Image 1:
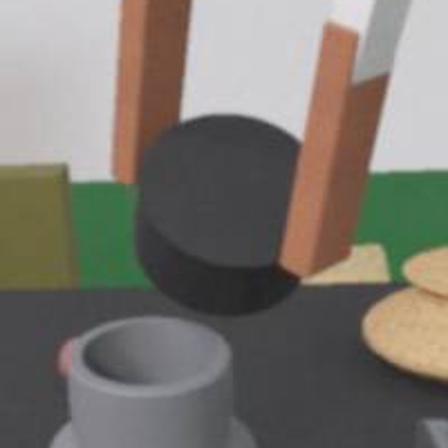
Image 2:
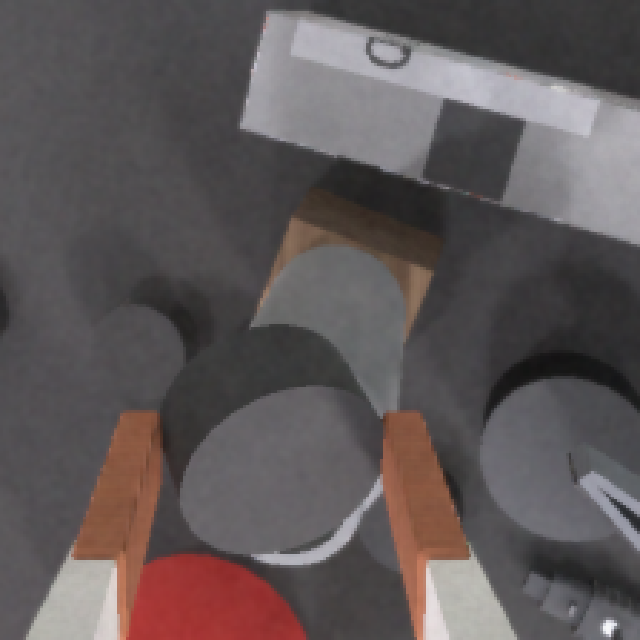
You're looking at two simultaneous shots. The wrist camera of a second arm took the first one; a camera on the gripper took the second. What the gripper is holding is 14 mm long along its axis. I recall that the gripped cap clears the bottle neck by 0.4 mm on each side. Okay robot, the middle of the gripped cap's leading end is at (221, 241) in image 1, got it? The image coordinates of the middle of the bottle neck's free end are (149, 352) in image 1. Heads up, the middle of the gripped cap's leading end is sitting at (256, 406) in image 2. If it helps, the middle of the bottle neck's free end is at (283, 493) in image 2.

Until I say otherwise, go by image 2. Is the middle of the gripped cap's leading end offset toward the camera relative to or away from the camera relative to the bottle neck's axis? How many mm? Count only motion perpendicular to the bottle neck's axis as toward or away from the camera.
toward, 19 mm

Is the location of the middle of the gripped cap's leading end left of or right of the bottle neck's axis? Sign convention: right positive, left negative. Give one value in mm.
-9

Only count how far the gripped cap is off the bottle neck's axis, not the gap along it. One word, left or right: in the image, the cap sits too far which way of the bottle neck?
left

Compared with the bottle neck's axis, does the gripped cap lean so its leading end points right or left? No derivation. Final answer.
left

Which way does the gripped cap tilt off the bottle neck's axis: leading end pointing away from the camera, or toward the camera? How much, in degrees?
toward, 10°

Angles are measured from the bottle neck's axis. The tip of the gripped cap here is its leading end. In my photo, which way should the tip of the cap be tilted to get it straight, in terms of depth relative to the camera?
Away from the camera
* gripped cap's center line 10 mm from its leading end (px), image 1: (230, 204)
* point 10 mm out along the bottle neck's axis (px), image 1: (147, 295)
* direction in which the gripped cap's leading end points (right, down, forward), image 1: [-0.10, 0.43, 0.90]
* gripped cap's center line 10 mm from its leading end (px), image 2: (276, 452)
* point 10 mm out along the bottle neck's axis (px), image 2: (274, 524)
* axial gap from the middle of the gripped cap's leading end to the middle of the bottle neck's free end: 12 mm
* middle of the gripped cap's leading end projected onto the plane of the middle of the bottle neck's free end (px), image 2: (268, 375)
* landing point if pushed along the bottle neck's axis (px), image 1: (221, 307)

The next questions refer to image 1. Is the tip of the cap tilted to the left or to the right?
The tip is tilted to the left.

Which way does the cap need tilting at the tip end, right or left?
Right

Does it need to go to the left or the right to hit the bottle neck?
left

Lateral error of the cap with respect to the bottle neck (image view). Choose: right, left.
Right
